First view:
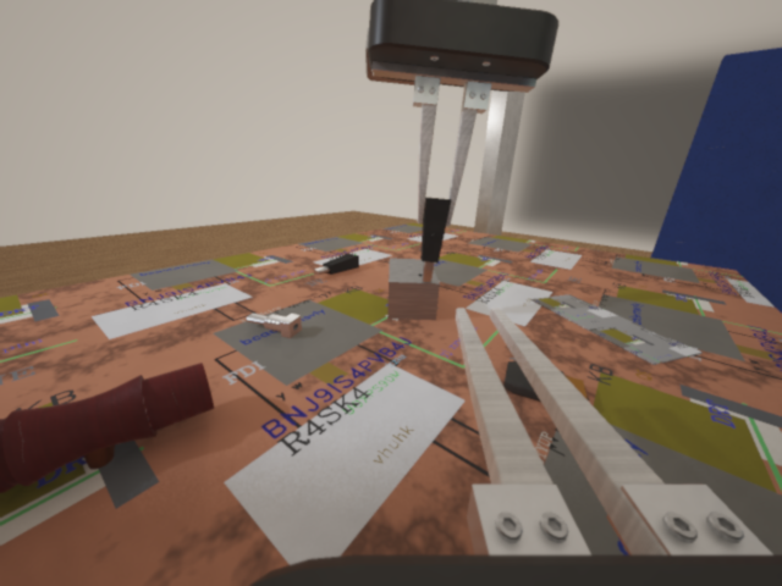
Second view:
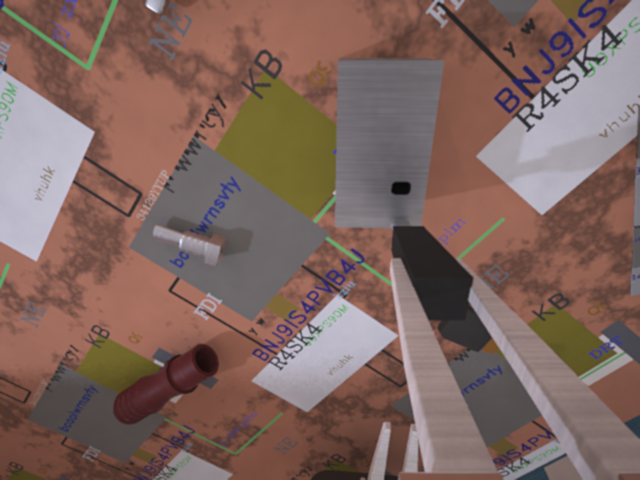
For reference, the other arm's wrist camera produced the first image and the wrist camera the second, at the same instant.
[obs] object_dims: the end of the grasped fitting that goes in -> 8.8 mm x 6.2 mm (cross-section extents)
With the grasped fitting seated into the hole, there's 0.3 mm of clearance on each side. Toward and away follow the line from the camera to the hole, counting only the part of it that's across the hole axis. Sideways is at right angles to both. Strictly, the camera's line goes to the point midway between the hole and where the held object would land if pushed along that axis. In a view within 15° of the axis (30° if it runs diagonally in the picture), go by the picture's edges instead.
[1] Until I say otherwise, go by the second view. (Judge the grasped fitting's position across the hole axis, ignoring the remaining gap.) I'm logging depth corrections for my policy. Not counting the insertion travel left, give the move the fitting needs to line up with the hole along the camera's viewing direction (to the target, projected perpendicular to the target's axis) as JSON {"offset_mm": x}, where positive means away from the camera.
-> {"offset_mm": -17.5}

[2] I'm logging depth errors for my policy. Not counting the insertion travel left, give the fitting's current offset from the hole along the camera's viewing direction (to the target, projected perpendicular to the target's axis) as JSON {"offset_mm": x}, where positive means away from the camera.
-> {"offset_mm": 17.5}

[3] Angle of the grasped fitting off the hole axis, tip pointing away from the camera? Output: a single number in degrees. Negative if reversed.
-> 2

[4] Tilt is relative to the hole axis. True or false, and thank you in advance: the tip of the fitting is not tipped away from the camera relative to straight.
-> False

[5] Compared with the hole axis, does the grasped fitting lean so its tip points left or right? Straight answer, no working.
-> Left

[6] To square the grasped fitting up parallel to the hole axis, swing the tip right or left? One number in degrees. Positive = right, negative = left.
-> 5

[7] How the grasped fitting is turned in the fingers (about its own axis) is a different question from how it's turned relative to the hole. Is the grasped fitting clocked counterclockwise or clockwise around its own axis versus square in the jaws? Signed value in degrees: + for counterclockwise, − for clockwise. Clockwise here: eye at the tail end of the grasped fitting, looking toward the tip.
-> 0

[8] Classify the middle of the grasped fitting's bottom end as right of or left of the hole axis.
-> Left

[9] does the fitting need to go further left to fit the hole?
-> no
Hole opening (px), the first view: (423, 275)
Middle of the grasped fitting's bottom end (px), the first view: (426, 281)
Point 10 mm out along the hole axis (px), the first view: (424, 264)
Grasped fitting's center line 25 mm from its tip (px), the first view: (430, 252)
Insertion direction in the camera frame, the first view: [-0.03, 0.93, 0.37]
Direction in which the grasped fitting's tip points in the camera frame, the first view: [-0.09, 0.95, 0.31]
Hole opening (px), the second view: (401, 188)
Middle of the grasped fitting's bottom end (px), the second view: (399, 223)
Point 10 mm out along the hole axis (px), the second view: (404, 195)
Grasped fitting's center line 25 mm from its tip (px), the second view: (410, 244)
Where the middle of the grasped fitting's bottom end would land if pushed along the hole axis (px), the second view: (399, 223)
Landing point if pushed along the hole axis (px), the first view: (426, 282)

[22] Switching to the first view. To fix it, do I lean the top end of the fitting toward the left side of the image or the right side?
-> Left side

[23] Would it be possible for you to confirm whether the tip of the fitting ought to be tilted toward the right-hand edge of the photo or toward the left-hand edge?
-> It ought to be tilted toward the right-hand edge.
